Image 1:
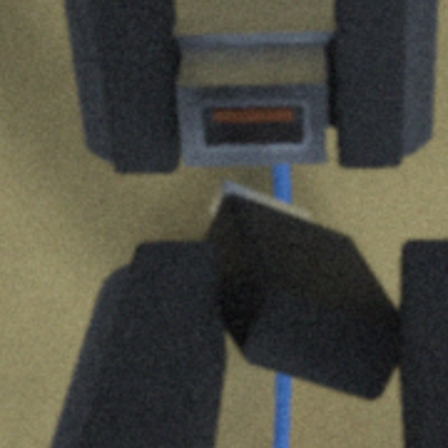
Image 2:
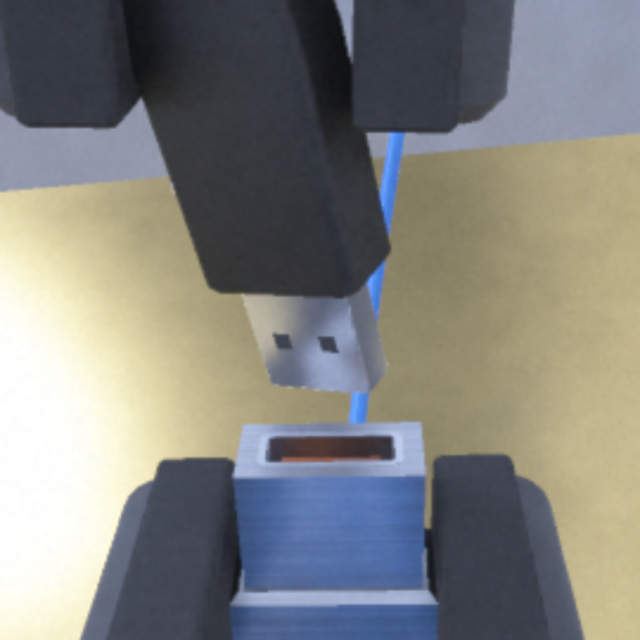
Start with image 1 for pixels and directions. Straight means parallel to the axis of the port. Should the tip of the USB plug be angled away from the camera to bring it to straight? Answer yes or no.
no
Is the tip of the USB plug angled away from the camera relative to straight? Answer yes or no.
yes
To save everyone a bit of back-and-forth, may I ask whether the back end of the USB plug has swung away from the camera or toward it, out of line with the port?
Toward
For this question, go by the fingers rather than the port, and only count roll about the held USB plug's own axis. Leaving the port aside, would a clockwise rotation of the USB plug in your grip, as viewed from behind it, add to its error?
Yes
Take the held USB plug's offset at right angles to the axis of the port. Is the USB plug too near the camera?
No
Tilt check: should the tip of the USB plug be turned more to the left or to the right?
right
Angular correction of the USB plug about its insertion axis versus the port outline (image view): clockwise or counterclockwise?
counterclockwise
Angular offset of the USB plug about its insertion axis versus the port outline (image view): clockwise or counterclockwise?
clockwise
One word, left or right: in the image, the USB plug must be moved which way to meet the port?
left
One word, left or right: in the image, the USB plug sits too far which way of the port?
right
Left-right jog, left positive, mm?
2 mm
